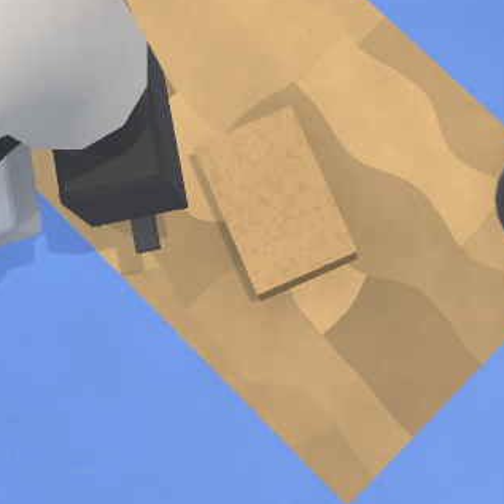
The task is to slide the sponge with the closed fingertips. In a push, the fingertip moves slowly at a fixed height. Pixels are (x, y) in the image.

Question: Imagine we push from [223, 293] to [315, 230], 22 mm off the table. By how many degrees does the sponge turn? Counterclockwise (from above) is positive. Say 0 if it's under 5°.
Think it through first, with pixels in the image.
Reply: In the image, it goes mostly right.
The center of mass is at [276, 203].
The push's line passes below the center of mass.
Pushing right, below the center of mass, turns it counterclockwise.
Answer: 41
